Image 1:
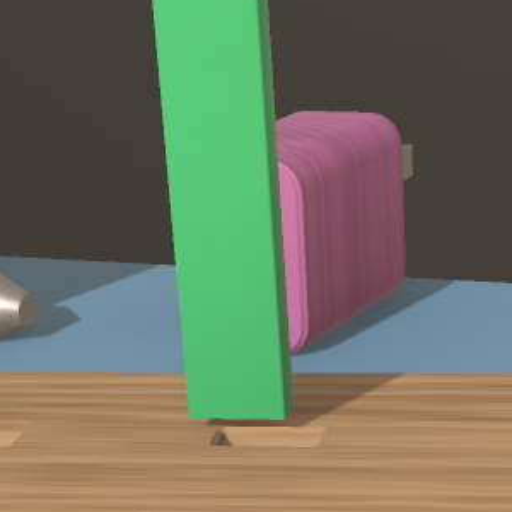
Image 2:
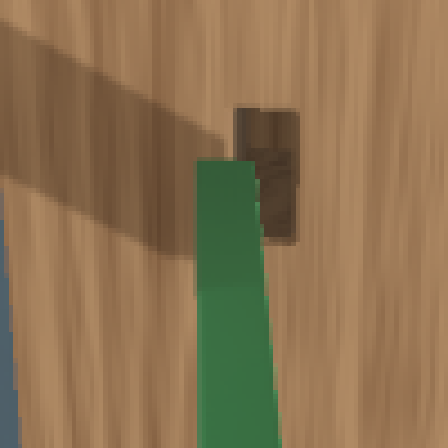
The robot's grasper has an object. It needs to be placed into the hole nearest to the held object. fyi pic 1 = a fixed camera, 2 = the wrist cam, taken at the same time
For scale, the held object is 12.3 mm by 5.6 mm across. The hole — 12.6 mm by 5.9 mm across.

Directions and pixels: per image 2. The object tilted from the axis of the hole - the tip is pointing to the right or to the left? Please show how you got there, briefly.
Tip at (224, 223)
30 mm back along its center line: (231, 352)
If it were straight, that would be at (201, 352)
The difference has a component of 30.1 px to the right
At about 12.16 px/mm, that's 30.1 / 12.16 = 2.5 mm
Its tail end leans asin(2.5 / 30) = 5° that way, so its tip points to the left
Answer: left

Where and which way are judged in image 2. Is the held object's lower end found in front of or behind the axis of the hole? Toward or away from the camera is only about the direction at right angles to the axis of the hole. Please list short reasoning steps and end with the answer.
Image 2: tip at (224, 223), hole at (262, 176)
Image 1: tip at (241, 409), hole at (268, 436)
Let g be the gap along the axis, d the offset away from image 2's camera, and s the offset to the right in image 2
s ≈ -2.8 mm
In image 2 it looks 4.9 mm out along the axis: 0.33 g + 0.94 d + 0.02 s = 4.9
In image 1 it looks 3.6 mm out along the axis: 0.94 g + 0.12 d - 0.31 s = 3.6
Solving: g = 2.3 mm, d = 4.5 mm
Answer: behind
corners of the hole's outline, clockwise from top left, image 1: (223, 427), (323, 428), (315, 445), (213, 444)
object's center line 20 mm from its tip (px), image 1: (229, 258)
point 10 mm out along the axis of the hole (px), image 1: (264, 359)
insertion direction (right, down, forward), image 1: [0.10, 0.93, 0.35]
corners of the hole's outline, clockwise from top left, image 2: (231, 108), (294, 112), (291, 241), (231, 238)
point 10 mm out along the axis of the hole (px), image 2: (257, 213)
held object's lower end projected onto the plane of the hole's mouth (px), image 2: (226, 214)
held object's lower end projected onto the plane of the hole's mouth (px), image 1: (242, 426)
